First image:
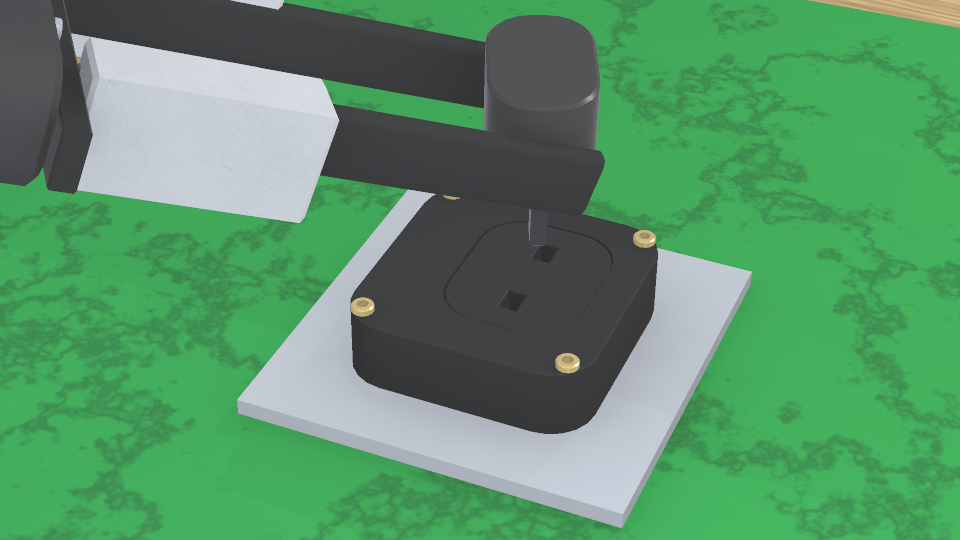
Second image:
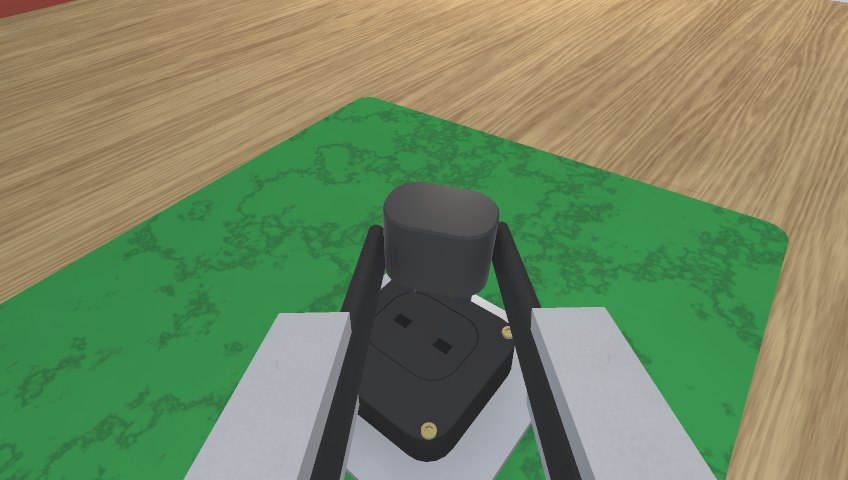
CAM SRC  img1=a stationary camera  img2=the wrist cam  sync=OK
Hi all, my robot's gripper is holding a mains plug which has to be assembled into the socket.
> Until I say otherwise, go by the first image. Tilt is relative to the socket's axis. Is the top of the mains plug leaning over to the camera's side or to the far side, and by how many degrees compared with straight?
To the camera's side, 4 degrees.
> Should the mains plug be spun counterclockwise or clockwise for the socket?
Clockwise
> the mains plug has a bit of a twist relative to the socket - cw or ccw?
ccw
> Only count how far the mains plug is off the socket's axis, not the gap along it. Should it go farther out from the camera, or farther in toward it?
Farther out from the camera, 6 mm.
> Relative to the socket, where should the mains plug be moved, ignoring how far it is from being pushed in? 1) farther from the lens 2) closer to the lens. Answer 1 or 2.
1
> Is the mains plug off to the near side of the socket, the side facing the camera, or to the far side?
near
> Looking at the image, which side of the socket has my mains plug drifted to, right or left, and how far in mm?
Right, 1 mm
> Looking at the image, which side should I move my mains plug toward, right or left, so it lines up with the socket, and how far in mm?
Left, 1 mm
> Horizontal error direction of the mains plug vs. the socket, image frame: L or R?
R
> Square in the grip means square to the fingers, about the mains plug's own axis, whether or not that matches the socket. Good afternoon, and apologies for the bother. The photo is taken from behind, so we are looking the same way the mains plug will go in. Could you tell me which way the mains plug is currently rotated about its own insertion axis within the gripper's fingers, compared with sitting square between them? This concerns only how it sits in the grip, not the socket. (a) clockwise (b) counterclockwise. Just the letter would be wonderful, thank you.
a
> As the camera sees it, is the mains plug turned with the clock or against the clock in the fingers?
with
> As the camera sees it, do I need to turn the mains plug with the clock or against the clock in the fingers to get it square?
against
